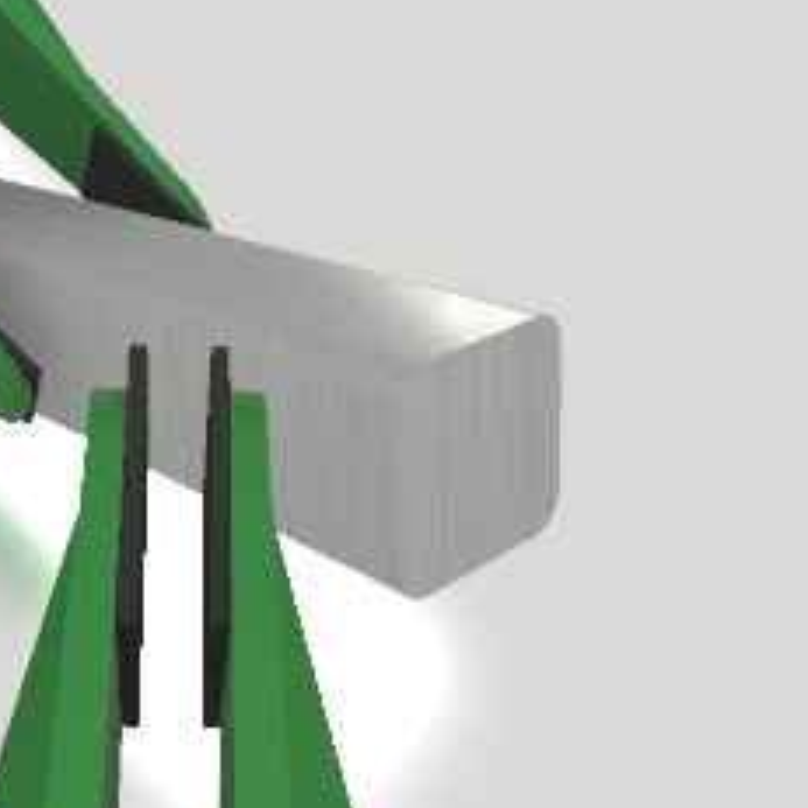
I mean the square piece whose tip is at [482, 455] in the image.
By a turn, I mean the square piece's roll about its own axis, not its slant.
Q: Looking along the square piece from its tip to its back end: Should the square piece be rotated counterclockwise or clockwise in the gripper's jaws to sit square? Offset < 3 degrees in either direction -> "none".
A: Counterclockwise
